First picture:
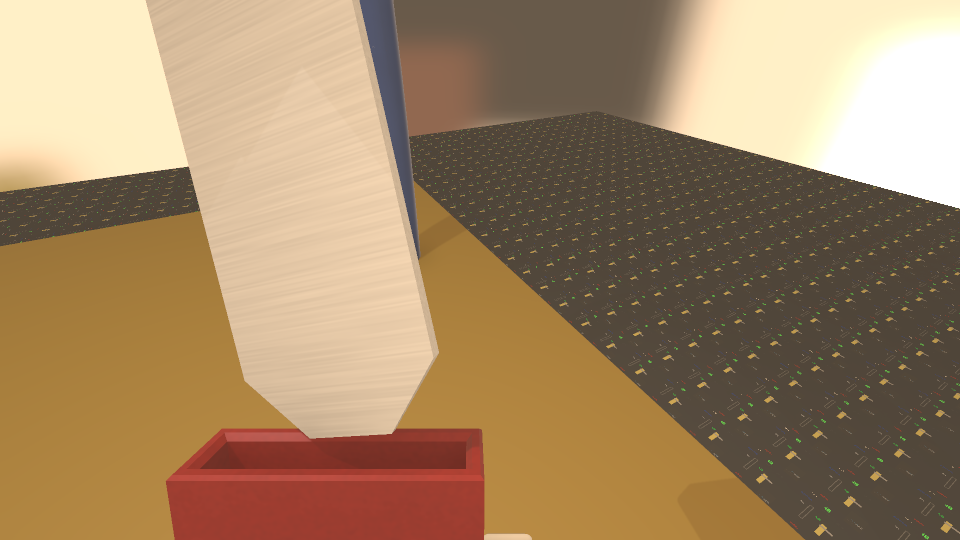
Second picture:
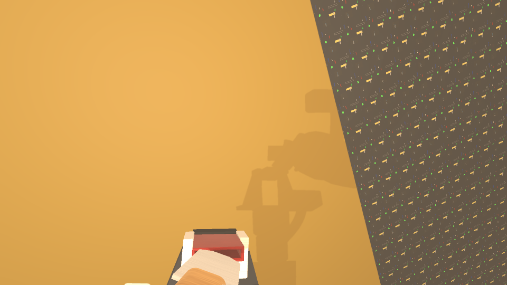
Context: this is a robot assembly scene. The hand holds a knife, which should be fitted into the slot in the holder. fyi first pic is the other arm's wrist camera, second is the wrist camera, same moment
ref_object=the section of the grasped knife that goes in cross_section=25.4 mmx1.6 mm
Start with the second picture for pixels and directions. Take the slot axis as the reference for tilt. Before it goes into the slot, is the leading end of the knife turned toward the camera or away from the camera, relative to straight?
away
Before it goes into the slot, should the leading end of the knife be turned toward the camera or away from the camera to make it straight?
toward
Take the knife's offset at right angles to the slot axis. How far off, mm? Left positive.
-1.4 mm
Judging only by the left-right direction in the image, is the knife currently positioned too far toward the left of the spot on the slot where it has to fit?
No
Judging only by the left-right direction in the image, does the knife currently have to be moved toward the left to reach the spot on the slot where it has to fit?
Yes
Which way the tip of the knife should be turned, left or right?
It should be turned to the left.
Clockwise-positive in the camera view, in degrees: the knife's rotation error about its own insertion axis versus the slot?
16°
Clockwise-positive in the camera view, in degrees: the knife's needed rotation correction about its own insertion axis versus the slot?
-16°
